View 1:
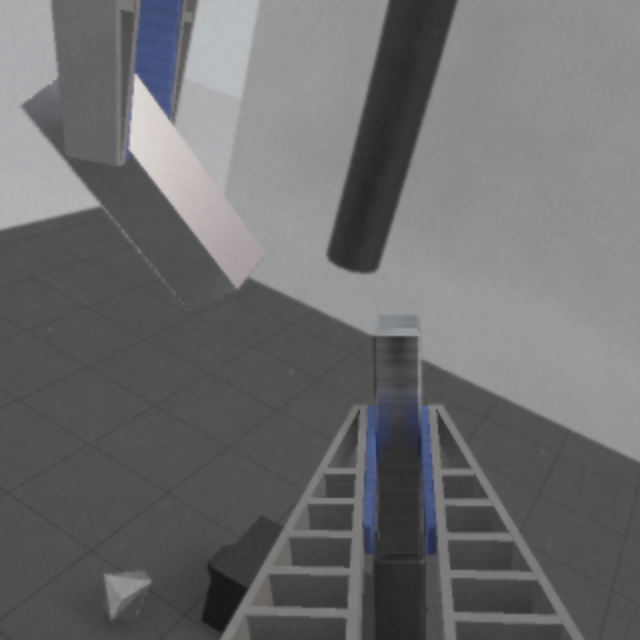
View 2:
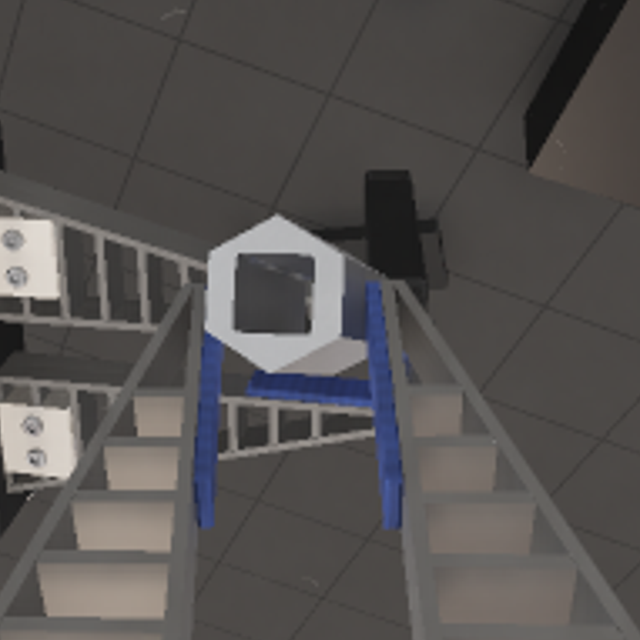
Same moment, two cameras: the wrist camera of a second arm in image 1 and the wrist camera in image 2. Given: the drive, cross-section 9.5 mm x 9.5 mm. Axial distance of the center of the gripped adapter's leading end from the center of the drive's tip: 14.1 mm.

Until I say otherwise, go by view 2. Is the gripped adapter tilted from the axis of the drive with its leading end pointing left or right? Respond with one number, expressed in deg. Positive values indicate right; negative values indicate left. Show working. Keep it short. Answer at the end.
Leading end at x=337, y=311
30 mm back along its center line: x=295, y=299
If it were straight, that would be at x=336, y=408
The difference has a component of 34.5 px left
At about 7.66 px/mm, that's 34.5 / 7.66 = 4.5 mm
Its tail end leans asin(4.5 / 30) = 9° that way, so its leading end points right
So: +9

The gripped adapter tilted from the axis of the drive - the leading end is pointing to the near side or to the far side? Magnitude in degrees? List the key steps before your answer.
Leading end at x=337, y=311
30 mm back along its center line: x=295, y=299
If it were straight, that would be at x=336, y=408
The difference has a component of 96.2 px to the near side
At about 6.76 px/mm, that's 96.2 / 6.76 = 14.2 mm
Its tail end leans asin(14.2 / 30) = 28° that way, so its leading end points to the far side
So: far side, 28°

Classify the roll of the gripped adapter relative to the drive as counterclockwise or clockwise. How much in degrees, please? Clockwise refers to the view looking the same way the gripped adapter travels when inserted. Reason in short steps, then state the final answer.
Across its leading end, its midline runs from x=334, y=370 to x=340, y=252
Matched to the drive, that would run from x=334, y=370 to x=340, y=252
So it's rolled about 0°
So: 0°

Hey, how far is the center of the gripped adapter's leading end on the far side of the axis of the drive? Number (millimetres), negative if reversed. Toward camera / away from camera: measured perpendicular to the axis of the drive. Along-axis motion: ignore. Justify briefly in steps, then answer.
View 2: leading end at x=337, y=311, drive at x=412, y=442
View 1: leading end at x=222, y=279, drive at x=396, y=321
Let g be the gap along the axis, d the offset away from view 2's camera, and s the offset to the right in view 2
s ≈ -10.9 mm
In view 2 it looks -20.7 mm out along the axis: 0.52 g + 0.85 d + 0.04 s = -20.7
In view 1 it looks 8.3 mm out along the axis: 0.93 g + 0.02 d + 0.37 s = 8.3
Solving: g = 14.0 mm, d = -32.4 mm
So: -32.4
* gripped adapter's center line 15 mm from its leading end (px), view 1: x=171, y=214
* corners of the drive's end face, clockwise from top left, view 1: x=377, y=314, x=415, y=314, x=417, y=328, x=376, y=329
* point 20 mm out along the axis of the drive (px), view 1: x=395, y=224
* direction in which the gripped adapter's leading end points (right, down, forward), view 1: [0.53, 0.71, 0.46]
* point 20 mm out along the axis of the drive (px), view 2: x=419, y=508
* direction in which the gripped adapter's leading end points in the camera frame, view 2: [0.34, 0.11, 0.94]
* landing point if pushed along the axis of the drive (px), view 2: x=337, y=274
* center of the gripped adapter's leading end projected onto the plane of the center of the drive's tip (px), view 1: x=230, y=349

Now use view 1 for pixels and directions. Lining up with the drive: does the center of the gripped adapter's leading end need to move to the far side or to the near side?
far side

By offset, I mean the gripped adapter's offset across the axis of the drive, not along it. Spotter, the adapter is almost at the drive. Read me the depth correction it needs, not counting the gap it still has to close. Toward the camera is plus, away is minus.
-8.8 mm
